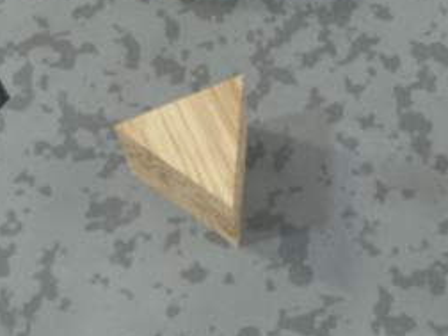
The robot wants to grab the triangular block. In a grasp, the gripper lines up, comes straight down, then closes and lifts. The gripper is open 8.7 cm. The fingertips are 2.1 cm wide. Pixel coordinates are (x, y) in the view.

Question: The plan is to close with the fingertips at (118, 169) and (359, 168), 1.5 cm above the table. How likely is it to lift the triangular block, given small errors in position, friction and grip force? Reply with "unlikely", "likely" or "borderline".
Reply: borderline
